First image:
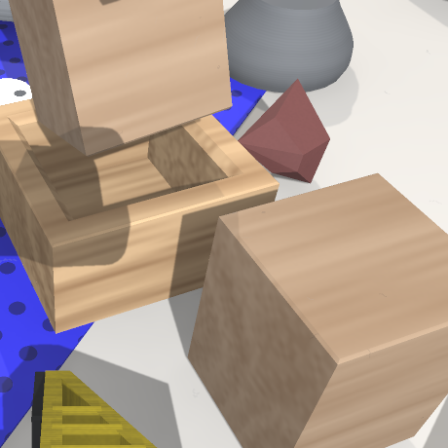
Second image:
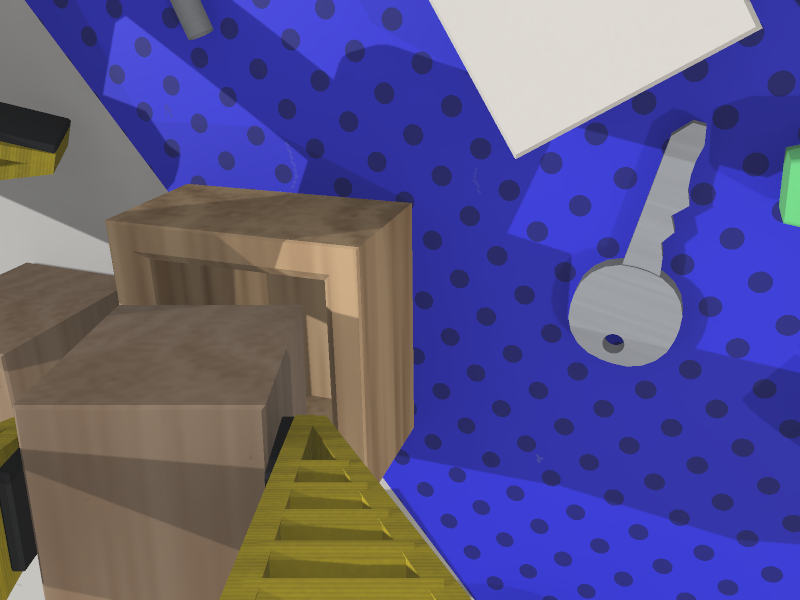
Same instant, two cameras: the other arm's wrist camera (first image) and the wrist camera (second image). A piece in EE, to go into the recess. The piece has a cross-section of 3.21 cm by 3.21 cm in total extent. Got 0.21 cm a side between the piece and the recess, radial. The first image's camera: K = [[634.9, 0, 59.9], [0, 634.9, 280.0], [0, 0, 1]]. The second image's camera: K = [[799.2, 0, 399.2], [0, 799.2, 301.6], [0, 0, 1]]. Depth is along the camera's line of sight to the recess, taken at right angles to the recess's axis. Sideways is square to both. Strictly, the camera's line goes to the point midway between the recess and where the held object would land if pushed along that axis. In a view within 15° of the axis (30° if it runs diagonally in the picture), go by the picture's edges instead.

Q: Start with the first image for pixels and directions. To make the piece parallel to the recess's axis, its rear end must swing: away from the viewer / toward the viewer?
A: Toward
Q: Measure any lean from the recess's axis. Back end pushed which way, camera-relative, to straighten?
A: Toward the camera.
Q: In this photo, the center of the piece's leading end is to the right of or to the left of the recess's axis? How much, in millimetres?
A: Right, 1.7 mm
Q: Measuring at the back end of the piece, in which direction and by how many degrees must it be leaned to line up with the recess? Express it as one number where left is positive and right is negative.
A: -13.5°
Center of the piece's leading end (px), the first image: (128, 116)
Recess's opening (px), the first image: (118, 143)
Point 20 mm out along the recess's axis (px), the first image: (123, 60)
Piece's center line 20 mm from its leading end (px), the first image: (111, 20)
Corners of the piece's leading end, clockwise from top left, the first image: (41, 122), (159, 84), (229, 108), (88, 156)
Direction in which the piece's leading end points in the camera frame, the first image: [0.22, 0.84, 0.50]
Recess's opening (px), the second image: (237, 362)
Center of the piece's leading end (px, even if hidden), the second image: (217, 387)
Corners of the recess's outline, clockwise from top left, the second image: (142, 262), (319, 284), (330, 461), (168, 428)
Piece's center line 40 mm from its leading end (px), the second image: (153, 511)
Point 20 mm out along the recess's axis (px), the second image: (176, 416)
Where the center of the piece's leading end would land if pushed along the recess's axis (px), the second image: (236, 370)
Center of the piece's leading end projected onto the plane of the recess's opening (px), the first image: (126, 142)
